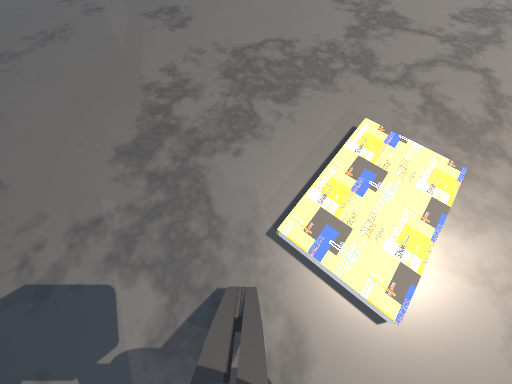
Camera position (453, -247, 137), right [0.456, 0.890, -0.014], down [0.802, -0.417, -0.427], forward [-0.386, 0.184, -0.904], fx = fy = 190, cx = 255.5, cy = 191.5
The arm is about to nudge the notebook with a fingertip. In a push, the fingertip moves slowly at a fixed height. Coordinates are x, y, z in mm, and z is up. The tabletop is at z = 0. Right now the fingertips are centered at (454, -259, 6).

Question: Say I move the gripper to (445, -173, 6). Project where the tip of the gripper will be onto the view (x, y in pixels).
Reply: (347, 218)

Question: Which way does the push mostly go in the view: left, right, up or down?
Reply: right

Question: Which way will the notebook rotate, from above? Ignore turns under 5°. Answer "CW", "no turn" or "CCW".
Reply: no turn
